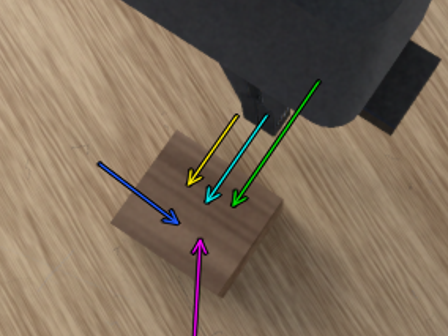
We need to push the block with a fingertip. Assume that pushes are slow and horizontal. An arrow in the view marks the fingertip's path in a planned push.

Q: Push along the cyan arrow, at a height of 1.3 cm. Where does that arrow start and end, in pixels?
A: From (266, 115) to (207, 201)

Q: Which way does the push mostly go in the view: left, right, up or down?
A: down

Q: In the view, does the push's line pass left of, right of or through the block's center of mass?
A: Through it

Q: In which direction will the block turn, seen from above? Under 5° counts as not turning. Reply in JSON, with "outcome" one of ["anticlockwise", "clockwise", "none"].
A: {"outcome": "none"}
